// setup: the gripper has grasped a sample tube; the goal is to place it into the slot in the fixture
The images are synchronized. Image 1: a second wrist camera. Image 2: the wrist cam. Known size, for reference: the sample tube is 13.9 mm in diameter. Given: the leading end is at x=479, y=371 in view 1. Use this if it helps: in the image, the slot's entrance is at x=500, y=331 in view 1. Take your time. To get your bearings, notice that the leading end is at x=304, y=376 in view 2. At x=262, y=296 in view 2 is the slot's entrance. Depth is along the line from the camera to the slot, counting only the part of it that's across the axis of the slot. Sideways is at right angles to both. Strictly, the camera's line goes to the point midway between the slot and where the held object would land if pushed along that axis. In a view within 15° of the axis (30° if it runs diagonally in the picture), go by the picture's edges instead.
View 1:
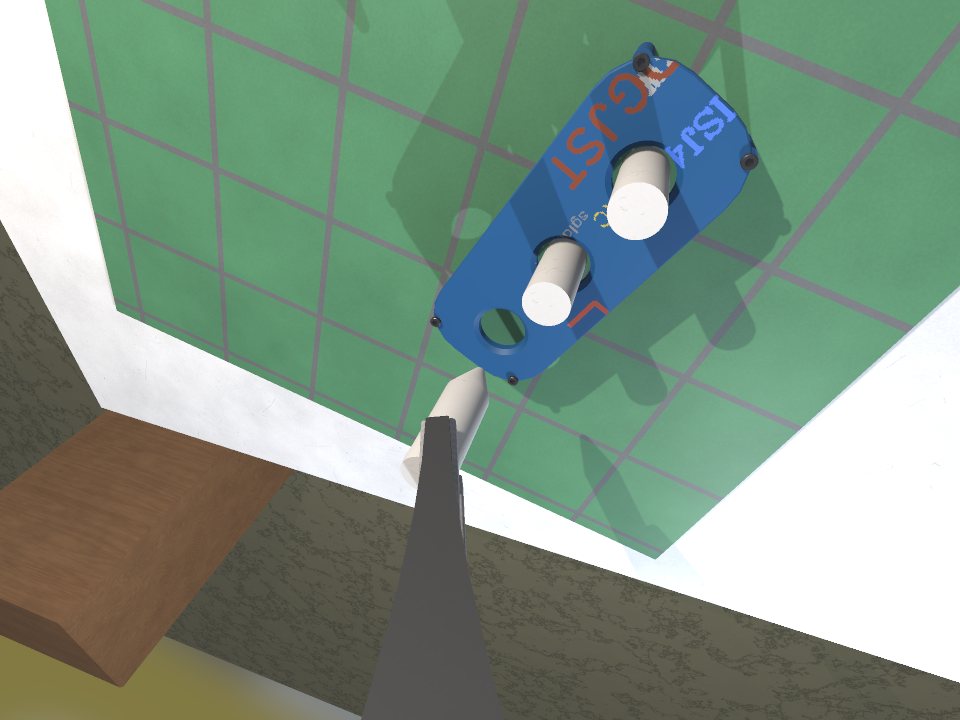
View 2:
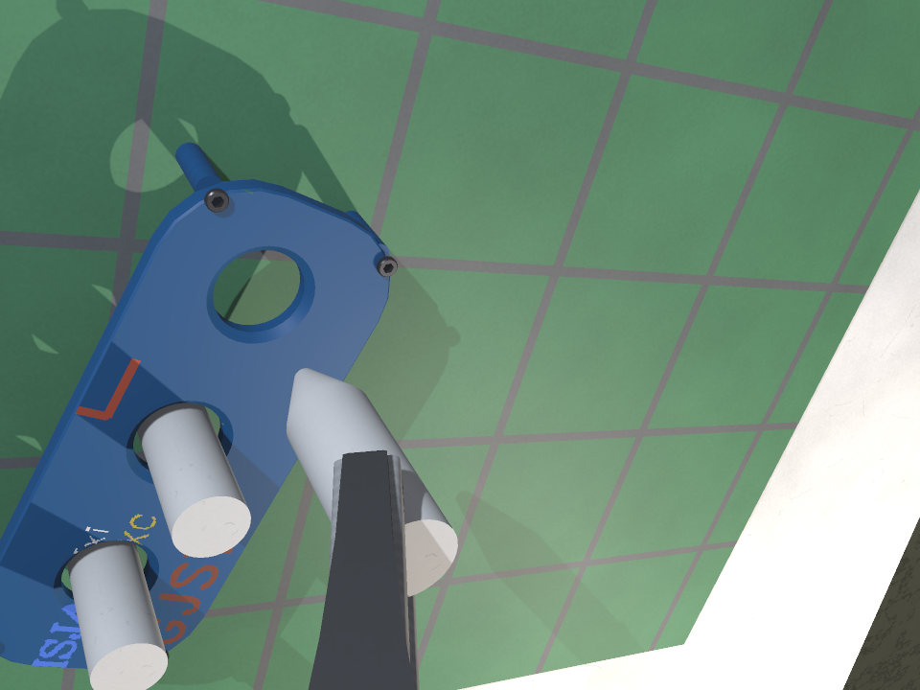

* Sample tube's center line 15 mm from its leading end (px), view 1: x=464, y=401
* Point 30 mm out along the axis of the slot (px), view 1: x=474, y=382
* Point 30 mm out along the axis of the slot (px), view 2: x=314, y=384
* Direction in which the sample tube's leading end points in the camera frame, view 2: [-0.43, -0.52, 0.74]
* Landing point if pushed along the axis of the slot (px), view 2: x=260, y=302
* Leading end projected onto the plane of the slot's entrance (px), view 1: x=501, y=329
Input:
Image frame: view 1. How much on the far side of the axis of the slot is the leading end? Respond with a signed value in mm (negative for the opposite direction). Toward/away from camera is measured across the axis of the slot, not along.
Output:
-1.3
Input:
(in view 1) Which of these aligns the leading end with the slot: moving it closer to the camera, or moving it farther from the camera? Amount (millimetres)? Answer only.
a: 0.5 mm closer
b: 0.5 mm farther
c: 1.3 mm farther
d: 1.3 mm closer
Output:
c
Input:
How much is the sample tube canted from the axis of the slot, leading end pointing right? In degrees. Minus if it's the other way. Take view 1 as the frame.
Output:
0
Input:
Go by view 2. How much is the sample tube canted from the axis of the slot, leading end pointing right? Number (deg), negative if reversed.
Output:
0
